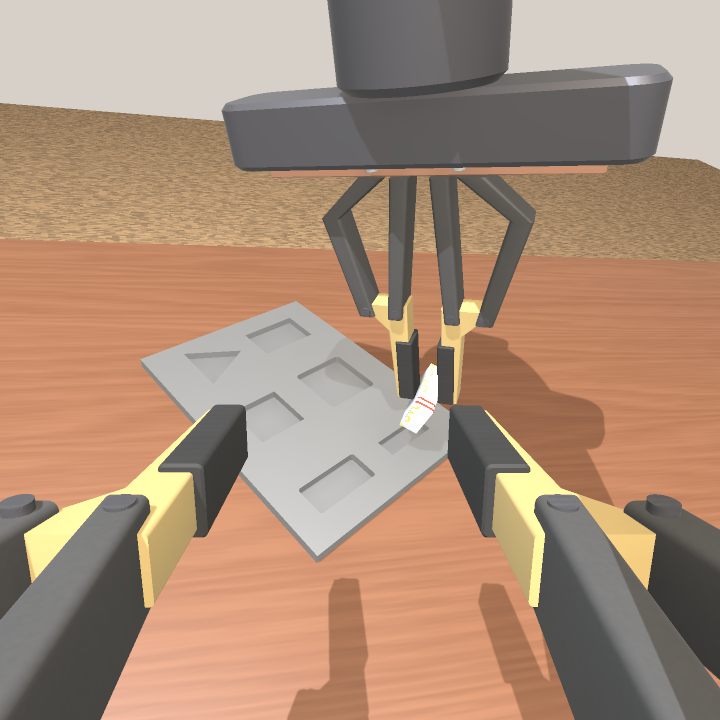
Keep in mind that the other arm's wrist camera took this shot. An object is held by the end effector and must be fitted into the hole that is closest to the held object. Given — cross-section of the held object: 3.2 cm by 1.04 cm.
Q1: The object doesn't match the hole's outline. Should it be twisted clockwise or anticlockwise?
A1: clockwise

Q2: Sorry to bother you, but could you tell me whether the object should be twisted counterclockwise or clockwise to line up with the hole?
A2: Clockwise

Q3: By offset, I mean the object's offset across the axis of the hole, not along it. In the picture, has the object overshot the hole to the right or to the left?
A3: It has overshot to the right.

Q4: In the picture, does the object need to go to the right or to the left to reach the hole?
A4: It needs to go to the left.

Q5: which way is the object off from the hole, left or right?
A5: right

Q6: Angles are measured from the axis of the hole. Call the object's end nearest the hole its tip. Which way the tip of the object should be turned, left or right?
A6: It should be turned to the right.

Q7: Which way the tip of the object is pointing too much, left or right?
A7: It points too much to the left.

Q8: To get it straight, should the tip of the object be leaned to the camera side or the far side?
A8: Lean it 8° to the camera side.

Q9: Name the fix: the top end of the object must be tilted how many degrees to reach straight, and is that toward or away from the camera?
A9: 8 degrees away from the camera

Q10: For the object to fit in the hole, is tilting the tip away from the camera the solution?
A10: No

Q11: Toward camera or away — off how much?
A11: 3.3 mm away from the camera.
